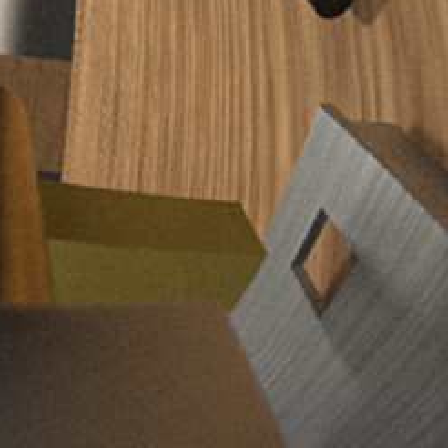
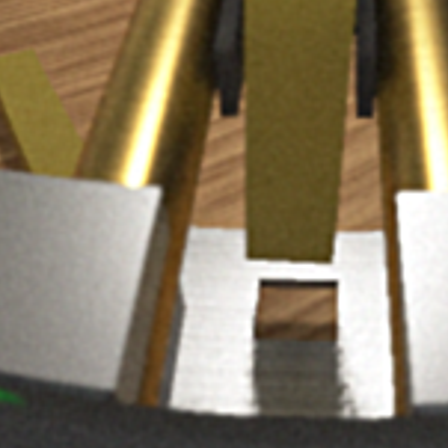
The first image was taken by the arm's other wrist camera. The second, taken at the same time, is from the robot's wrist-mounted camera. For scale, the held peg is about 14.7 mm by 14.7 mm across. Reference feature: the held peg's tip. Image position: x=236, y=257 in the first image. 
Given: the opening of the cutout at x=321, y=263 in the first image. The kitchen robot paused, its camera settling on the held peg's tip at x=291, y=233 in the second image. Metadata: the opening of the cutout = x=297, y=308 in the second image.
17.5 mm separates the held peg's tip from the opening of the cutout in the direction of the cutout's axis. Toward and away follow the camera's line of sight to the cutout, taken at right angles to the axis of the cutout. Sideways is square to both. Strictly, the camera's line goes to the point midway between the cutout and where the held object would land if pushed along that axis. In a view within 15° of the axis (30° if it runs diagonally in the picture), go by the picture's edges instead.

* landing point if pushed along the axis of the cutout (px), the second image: x=294, y=293
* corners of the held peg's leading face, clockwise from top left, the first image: x=239, y=201, x=268, y=254, x=230, y=314, x=209, y=259
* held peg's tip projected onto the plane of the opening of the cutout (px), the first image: x=312, y=253
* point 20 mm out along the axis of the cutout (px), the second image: x=293, y=239
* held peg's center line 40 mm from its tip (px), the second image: x=299, y=49
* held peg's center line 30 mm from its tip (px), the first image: x=76, y=246
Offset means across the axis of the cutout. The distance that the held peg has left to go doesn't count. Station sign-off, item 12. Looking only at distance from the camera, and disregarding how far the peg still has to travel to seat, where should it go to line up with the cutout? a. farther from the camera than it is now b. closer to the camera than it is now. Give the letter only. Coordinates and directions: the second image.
b
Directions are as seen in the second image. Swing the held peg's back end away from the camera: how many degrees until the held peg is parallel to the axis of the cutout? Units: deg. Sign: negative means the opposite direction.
0
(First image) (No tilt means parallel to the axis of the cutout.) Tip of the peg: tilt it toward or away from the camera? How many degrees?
Toward, 2°
